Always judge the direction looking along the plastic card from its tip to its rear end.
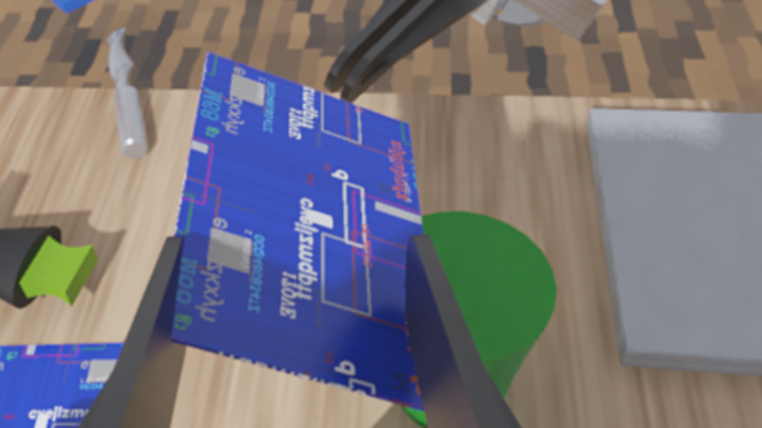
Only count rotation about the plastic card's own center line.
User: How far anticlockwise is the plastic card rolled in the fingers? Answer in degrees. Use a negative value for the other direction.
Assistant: 23
